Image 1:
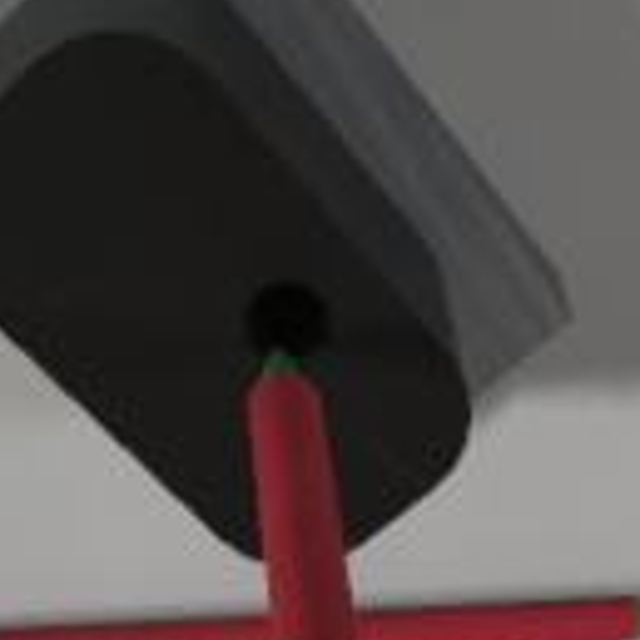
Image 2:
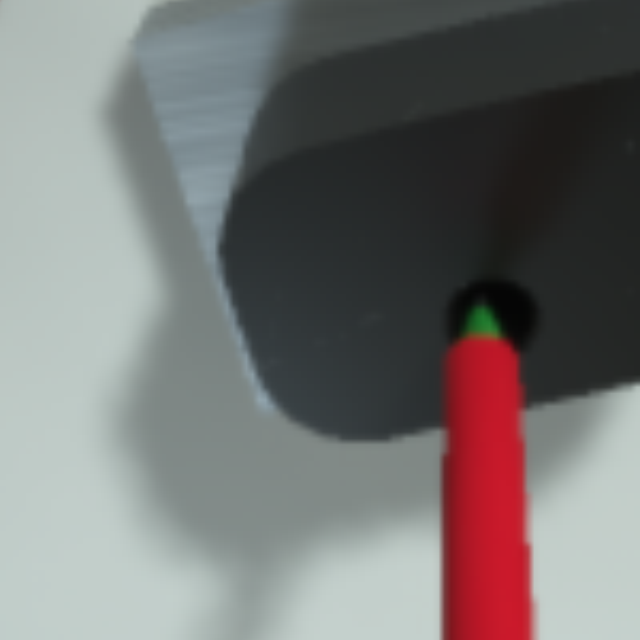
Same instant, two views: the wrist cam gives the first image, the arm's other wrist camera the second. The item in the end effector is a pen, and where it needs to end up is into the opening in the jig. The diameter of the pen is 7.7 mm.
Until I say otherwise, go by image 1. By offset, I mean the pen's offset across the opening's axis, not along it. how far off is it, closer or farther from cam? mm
farther, 2.3 mm
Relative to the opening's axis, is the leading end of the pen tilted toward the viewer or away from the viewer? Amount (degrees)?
1° away
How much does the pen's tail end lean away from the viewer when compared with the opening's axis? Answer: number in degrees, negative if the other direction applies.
-1
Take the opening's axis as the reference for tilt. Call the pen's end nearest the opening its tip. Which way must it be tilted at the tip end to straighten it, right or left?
right
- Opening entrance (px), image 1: [289, 325]
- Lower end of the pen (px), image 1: [276, 346]
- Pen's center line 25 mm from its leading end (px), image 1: [290, 447]
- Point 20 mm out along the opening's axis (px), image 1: [295, 407]
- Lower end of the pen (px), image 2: [479, 301]
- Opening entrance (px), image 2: [492, 320]
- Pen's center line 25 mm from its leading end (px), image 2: [482, 414]
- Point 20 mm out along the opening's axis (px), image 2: [495, 403]
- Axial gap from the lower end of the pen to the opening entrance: 0.2 mm
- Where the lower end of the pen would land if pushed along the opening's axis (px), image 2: [479, 300]
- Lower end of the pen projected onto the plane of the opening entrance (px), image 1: [276, 345]
